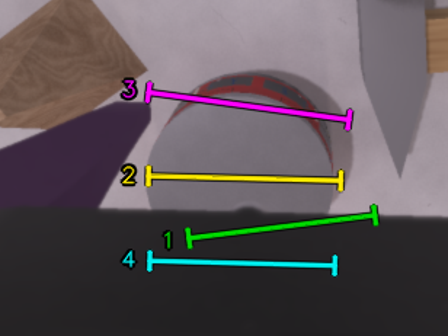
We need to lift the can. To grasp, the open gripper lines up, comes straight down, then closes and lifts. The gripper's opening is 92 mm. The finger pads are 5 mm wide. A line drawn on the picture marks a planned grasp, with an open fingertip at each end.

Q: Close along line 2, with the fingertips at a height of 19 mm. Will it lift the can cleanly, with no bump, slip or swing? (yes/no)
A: yes
